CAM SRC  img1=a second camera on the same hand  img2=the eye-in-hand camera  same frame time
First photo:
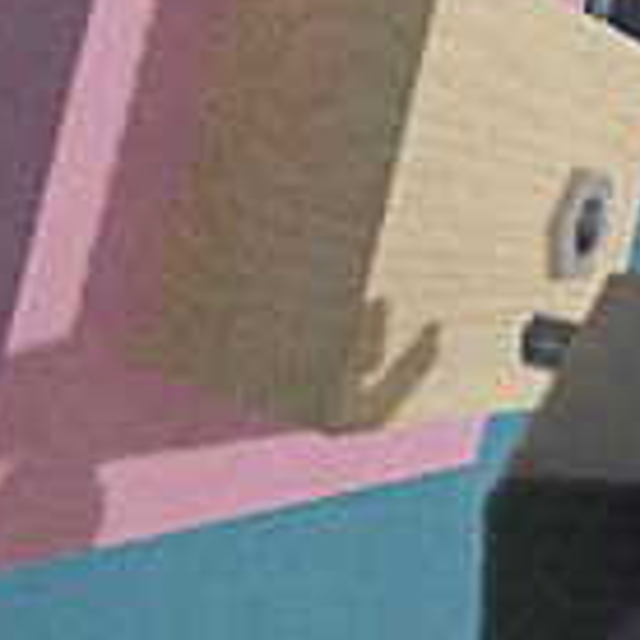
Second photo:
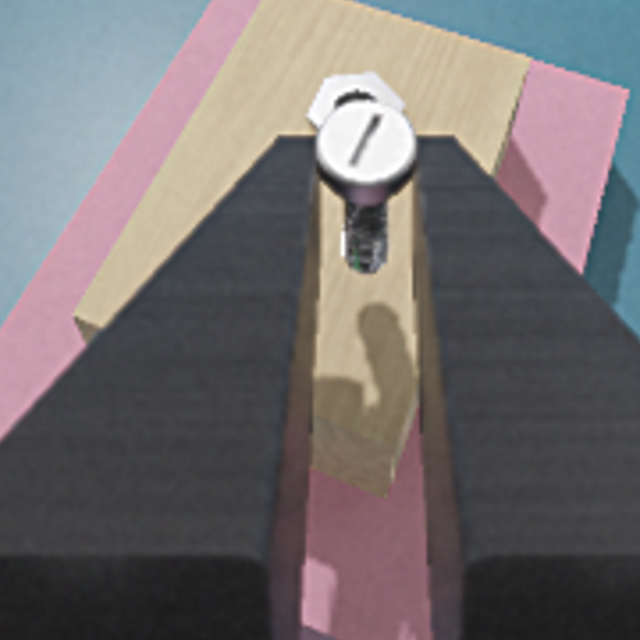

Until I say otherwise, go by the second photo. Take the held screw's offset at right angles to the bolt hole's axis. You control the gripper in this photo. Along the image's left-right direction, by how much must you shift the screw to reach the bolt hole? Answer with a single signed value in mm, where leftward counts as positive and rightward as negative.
+2.7 mm

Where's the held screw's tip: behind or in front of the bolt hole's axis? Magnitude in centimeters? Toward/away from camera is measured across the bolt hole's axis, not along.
2.82 cm in front

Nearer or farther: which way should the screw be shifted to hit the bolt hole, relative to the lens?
Farther
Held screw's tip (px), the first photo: x=531, y=337
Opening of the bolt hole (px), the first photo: x=587, y=226
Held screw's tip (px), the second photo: x=366, y=255
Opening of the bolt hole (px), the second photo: x=356, y=109
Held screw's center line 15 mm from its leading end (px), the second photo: x=366, y=198
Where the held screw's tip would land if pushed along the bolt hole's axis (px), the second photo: x=364, y=279
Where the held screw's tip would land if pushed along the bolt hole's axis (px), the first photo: x=470, y=318
